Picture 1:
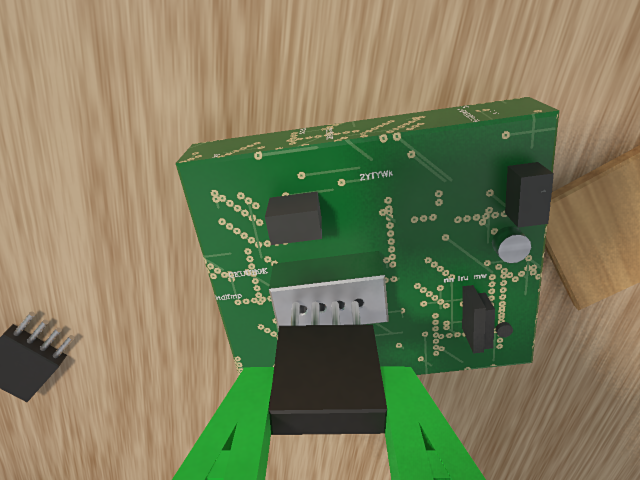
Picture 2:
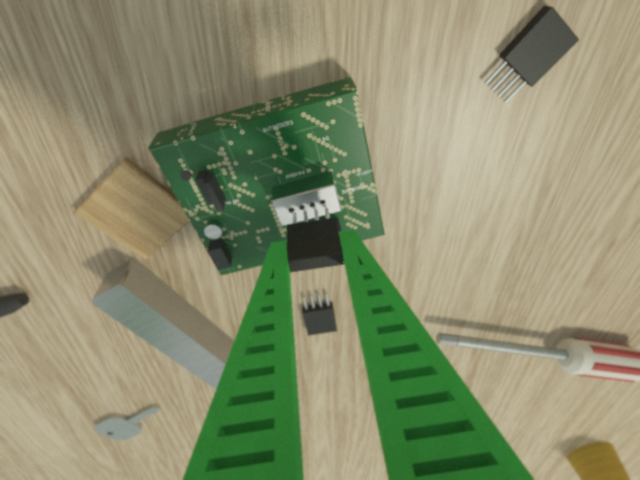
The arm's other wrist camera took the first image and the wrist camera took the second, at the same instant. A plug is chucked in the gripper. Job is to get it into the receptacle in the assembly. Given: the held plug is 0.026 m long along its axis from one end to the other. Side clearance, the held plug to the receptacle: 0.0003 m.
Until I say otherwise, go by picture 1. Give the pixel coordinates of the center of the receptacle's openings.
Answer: (330, 306)
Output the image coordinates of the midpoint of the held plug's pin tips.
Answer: (325, 304)
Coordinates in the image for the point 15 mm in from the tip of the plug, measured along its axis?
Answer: (326, 364)
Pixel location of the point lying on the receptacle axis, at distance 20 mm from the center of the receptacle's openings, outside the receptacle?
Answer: (333, 390)
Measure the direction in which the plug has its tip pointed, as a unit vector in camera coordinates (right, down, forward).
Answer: [0.00, -0.47, 0.88]
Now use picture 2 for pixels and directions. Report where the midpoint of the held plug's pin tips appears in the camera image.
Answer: (310, 211)
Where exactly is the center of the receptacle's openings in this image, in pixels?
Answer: (307, 206)
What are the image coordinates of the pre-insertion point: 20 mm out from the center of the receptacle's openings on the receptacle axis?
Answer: (310, 244)
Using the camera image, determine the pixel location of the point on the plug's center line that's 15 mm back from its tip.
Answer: (313, 239)
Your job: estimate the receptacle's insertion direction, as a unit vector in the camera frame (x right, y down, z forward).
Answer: [-0.08, -0.61, 0.79]
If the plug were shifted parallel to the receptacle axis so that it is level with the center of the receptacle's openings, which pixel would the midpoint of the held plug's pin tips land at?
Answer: (310, 209)
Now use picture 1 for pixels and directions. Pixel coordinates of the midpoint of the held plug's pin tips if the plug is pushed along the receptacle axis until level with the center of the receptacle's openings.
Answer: (325, 300)
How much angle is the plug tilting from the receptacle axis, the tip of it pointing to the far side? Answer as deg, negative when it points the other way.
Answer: 0
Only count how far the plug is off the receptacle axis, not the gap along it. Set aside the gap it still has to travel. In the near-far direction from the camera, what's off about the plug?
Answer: It's too near the camera.
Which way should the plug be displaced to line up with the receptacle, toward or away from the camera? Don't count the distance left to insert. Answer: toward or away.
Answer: away
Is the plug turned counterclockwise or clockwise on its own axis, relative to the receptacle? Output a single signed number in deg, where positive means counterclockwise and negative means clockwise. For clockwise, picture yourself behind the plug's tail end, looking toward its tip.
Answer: -7
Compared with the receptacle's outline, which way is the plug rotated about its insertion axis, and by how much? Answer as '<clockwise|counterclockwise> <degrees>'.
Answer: clockwise 7
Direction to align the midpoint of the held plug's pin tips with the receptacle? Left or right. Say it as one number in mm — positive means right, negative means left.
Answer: 1
